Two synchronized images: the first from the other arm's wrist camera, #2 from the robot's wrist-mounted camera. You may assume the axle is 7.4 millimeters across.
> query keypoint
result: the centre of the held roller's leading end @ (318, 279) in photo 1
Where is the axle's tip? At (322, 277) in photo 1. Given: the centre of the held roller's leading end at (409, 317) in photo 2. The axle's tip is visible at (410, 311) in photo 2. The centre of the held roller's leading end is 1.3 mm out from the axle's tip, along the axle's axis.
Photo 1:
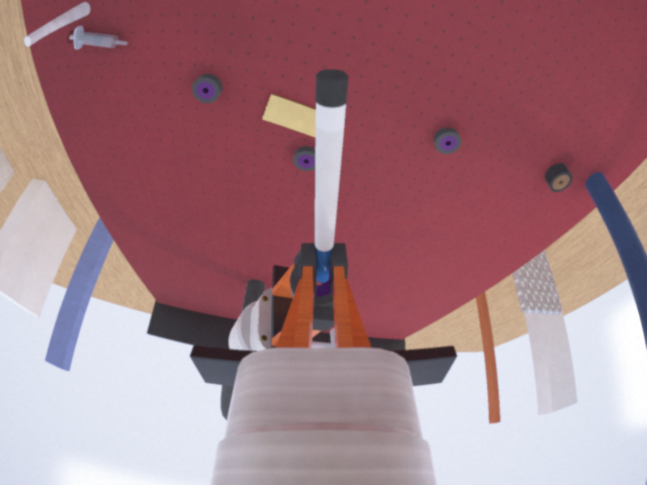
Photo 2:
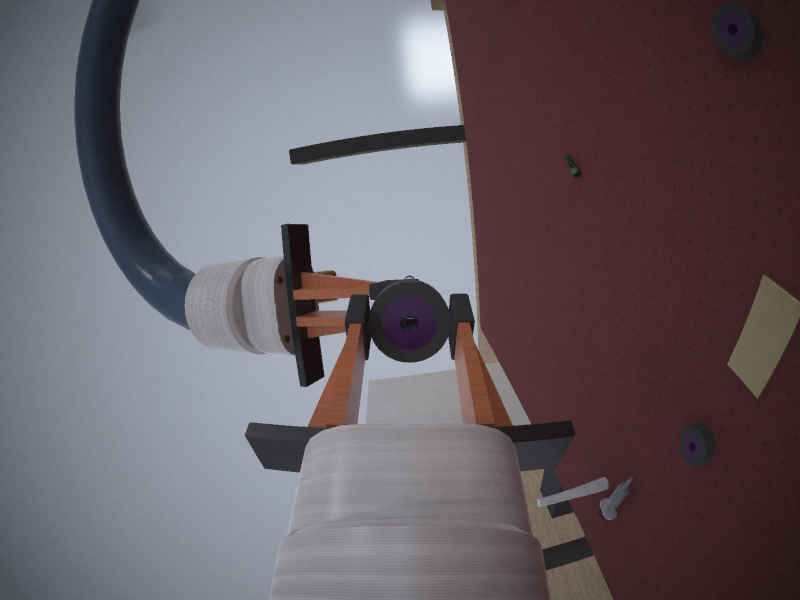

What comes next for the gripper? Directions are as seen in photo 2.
Shift the held roller 3 mm up in the image. Then slide it straight on.
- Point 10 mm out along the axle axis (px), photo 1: (322, 285)
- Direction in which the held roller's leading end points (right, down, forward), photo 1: [0.03, -0.58, -0.81]
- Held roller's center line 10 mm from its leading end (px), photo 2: (409, 322)
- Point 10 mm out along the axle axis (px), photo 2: (410, 316)
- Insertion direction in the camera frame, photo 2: [0.02, -0.16, 0.99]
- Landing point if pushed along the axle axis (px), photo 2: (409, 317)
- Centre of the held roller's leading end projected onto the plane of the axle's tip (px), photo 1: (318, 278)
